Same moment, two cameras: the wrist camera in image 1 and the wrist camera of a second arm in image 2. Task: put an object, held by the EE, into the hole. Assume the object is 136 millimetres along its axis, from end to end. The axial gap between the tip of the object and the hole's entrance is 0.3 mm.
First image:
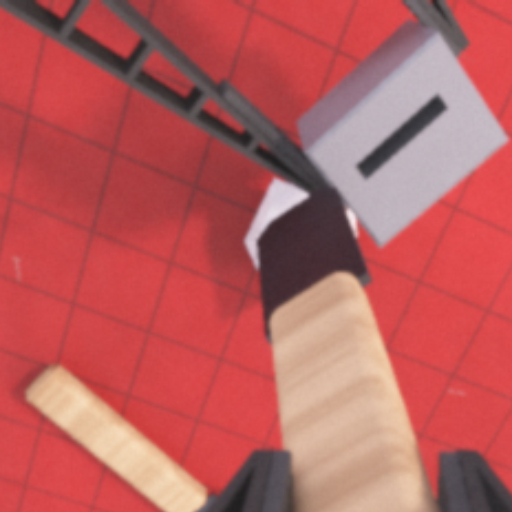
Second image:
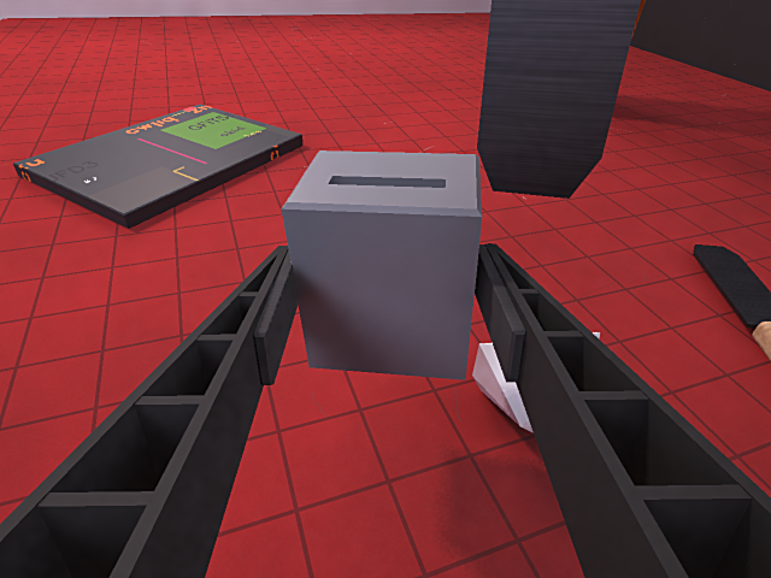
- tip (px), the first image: (295, 206)
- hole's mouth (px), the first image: (401, 137)
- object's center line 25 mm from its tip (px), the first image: (303, 242)
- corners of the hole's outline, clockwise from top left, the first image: (354, 166), (437, 92), (448, 108), (365, 180)
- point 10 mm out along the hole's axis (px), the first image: (407, 146)
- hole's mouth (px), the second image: (387, 181)
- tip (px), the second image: (530, 193)
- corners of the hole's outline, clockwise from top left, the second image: (332, 175), (446, 179), (445, 187), (327, 184)
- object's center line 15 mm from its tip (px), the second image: (544, 110)
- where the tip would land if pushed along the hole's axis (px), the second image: (530, 195)
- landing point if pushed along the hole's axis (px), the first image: (295, 206)
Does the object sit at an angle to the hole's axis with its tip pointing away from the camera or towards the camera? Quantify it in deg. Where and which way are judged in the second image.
3.1° towards
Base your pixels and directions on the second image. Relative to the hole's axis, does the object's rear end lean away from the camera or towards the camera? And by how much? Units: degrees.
3.1° away
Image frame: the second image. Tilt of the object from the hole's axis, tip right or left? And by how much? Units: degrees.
0.9° left
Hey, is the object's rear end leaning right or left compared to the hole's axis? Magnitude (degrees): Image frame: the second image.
0.9° right
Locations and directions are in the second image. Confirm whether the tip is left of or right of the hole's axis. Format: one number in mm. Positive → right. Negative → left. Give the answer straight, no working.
27
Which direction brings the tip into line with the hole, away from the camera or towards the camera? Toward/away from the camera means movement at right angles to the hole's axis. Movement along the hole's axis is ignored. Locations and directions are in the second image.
away
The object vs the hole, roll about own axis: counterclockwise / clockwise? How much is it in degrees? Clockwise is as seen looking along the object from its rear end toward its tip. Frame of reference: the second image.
7.7° clockwise
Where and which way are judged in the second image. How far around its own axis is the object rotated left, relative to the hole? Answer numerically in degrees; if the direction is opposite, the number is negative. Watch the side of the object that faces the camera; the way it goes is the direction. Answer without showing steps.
7.7
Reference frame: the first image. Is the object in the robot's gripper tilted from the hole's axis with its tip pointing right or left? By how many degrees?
1.2° left
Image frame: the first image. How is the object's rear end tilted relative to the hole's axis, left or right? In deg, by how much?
1.2° right
